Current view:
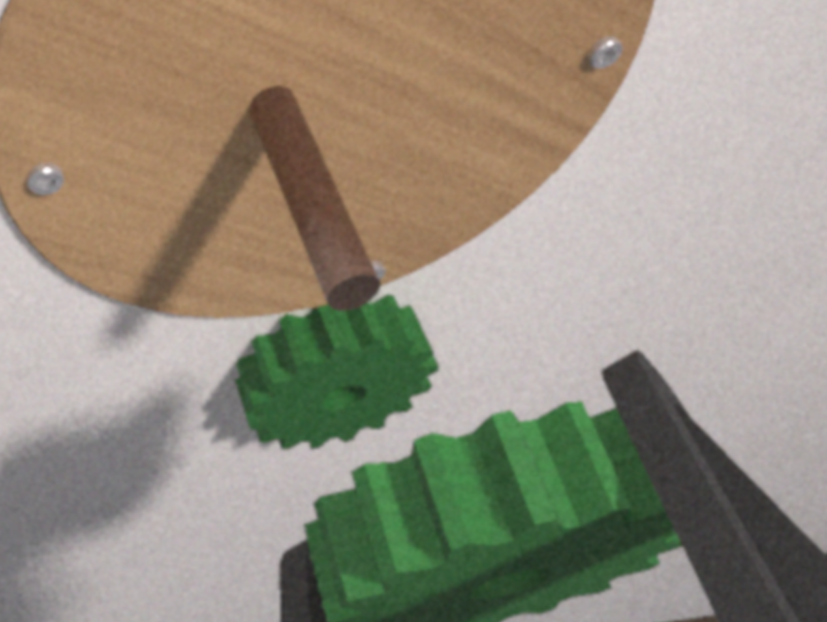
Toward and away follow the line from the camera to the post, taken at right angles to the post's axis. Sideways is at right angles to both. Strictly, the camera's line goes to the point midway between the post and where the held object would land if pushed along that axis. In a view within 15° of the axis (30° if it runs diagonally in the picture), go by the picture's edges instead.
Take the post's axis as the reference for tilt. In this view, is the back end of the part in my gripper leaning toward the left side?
Yes
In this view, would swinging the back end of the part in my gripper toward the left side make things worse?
Yes
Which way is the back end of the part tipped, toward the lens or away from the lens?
Away from the lens
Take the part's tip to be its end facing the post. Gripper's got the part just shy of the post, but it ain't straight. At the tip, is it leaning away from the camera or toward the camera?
Toward
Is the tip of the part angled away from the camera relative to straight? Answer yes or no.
no
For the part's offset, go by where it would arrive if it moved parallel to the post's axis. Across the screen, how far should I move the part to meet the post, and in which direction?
3.8 mm to the left
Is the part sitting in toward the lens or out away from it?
out
